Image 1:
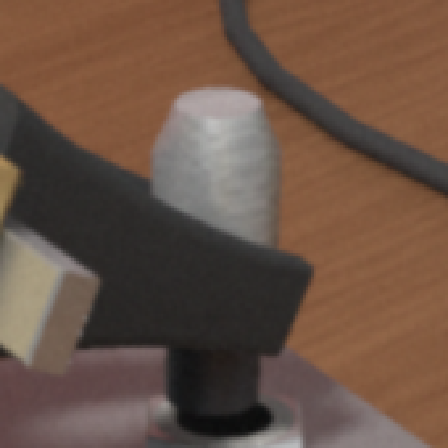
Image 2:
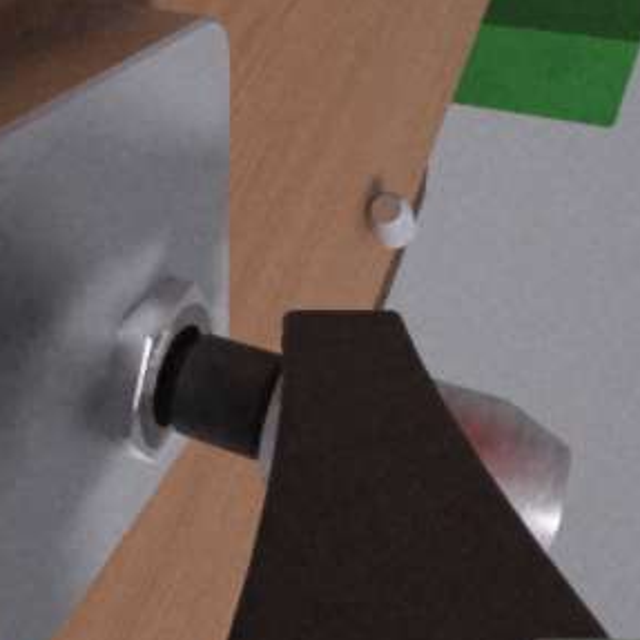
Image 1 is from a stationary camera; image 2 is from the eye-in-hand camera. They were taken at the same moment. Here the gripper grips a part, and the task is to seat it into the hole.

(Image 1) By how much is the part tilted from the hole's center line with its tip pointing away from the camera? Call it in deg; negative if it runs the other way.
0

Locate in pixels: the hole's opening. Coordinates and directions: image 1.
(224, 417)

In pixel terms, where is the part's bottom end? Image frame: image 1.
(212, 407)

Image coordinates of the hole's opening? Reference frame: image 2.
(178, 375)

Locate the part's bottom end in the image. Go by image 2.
(182, 379)

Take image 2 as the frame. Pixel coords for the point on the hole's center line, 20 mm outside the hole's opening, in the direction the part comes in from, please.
(326, 422)

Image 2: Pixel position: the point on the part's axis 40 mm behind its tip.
(511, 484)

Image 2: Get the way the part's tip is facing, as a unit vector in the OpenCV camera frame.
[-0.91, -0.23, 0.34]

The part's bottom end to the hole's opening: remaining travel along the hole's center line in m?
0.0014 m

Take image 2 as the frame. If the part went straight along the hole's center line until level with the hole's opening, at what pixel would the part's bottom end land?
(173, 376)

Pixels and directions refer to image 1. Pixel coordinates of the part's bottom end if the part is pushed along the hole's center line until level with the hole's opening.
(211, 416)
